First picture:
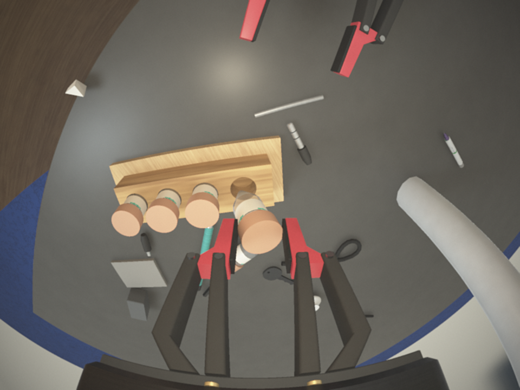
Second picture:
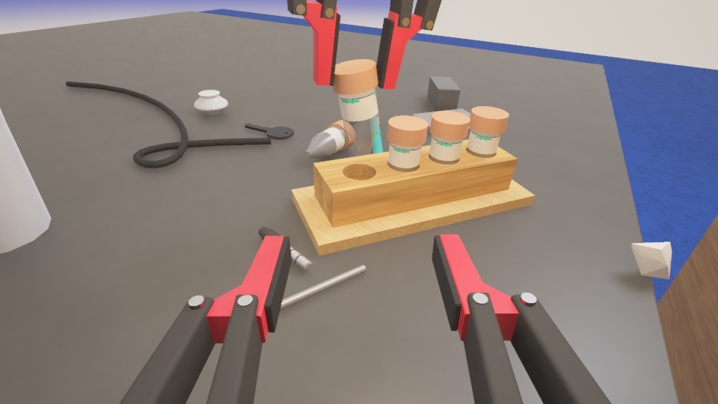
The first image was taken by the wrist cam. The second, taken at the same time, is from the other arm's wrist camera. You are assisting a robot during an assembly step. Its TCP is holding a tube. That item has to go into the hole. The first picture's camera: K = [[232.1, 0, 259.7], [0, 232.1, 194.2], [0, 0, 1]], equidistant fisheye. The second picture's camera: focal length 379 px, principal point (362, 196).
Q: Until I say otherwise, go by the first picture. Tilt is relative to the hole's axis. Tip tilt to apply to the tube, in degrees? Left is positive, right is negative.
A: -11°
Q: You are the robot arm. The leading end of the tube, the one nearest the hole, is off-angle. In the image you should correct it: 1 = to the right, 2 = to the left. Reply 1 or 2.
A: 1
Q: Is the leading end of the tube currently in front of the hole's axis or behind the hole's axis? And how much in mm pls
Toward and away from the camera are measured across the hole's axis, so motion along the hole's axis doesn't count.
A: In front, 5.3 mm
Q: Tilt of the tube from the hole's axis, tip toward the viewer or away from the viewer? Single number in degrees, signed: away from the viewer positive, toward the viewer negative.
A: -2
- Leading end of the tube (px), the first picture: (241, 193)
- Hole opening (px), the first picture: (243, 188)
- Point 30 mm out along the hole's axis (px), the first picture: (245, 206)
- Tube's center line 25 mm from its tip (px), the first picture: (248, 209)
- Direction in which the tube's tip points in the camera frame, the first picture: [-0.30, -0.49, 0.82]
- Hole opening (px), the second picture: (359, 171)
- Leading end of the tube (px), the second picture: (366, 153)
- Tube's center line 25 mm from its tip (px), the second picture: (360, 119)
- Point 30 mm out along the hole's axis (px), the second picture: (361, 132)
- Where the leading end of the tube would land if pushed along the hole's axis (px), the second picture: (365, 174)
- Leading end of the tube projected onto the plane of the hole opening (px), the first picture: (240, 184)
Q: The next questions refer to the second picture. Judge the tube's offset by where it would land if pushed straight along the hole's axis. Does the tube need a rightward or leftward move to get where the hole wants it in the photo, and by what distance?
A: Leftward, 4.2 mm
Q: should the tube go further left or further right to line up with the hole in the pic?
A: further left
